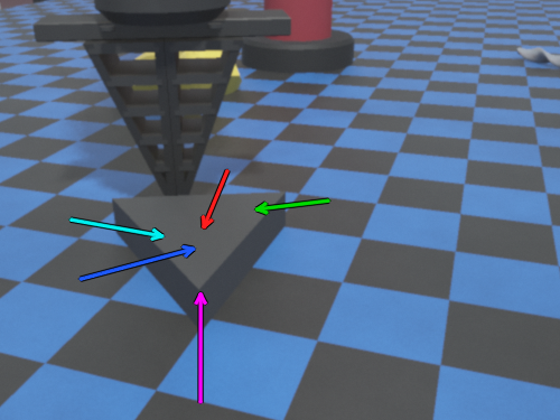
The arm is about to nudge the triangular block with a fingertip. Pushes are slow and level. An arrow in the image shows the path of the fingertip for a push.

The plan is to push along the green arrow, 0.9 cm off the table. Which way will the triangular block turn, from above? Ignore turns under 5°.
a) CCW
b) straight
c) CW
a
